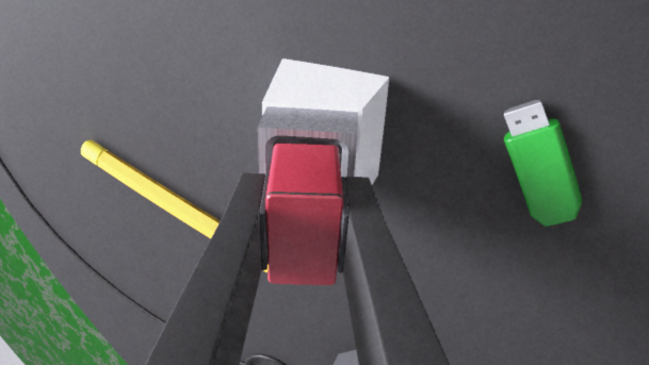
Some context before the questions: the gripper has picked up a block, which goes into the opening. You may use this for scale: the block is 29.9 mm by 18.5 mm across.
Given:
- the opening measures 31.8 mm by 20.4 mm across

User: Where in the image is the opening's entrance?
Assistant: (305, 189)
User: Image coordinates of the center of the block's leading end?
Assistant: (305, 187)
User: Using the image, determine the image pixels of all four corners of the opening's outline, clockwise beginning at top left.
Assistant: (271, 141), (342, 145), (335, 232), (273, 227)
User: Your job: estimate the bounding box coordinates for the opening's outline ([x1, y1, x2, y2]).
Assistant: [271, 141, 342, 232]
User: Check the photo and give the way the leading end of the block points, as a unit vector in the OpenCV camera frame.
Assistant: [0.01, -0.56, 0.83]
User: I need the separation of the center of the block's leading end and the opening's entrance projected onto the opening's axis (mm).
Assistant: 2.1 mm
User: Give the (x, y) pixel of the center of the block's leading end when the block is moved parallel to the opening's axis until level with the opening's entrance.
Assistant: (305, 183)
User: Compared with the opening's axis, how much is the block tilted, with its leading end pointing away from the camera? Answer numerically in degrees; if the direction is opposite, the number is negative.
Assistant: 1
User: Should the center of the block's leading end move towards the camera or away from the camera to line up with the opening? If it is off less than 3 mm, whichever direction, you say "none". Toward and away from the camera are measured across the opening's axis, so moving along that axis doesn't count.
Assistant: none
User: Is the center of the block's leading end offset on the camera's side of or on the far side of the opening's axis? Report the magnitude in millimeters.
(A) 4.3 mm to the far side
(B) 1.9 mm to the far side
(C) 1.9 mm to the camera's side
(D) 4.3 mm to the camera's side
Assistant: C
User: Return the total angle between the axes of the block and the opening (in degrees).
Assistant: 5°
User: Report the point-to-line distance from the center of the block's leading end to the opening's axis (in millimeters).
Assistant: 1.9 mm
